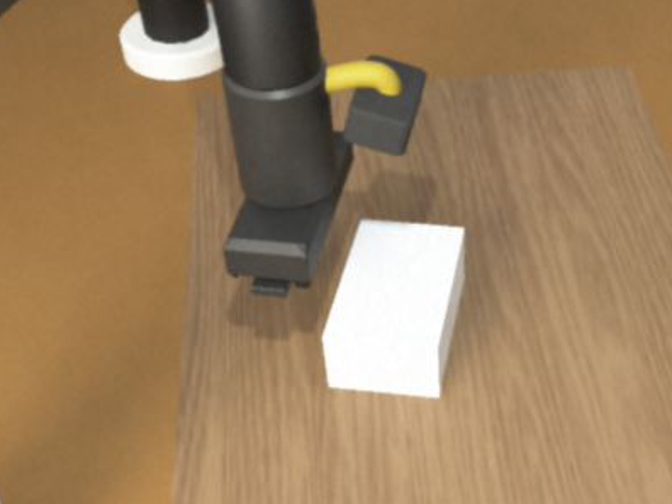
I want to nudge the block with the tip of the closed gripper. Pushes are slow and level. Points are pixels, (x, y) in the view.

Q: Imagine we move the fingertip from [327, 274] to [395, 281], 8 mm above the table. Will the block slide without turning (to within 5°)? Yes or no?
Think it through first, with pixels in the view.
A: In the view, it goes mostly right.
The center of mass is at [398, 304]. Projected to the push's height, it's at [399, 319].
The push's line passes above the center of mass.
Pushing right, above the center of mass, turns it clockwise.
Answer: No
